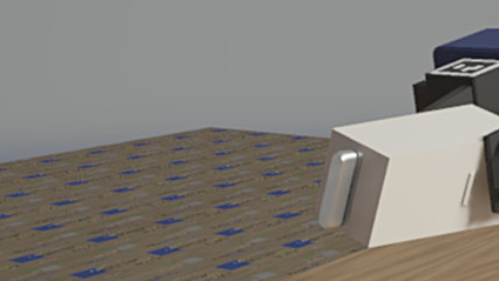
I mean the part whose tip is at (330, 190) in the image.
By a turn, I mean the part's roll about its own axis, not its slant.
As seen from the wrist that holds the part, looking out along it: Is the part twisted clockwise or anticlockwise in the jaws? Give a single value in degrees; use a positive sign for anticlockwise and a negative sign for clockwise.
16.1
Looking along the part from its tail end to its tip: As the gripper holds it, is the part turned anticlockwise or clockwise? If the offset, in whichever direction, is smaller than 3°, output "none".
Anticlockwise
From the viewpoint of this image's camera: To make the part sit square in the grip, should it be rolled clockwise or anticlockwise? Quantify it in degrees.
Anticlockwise, 16.1°
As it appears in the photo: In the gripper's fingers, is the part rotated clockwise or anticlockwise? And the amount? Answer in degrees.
Clockwise, 16.1°
